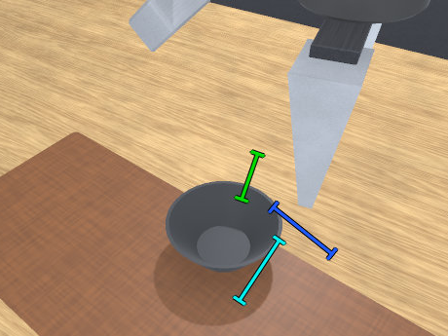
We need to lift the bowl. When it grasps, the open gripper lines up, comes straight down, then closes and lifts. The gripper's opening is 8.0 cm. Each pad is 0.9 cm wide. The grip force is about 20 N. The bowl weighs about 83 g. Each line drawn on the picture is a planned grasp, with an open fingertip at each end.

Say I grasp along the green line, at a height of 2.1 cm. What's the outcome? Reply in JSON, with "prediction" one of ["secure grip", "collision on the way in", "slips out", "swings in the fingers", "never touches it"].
{"prediction": "collision on the way in"}
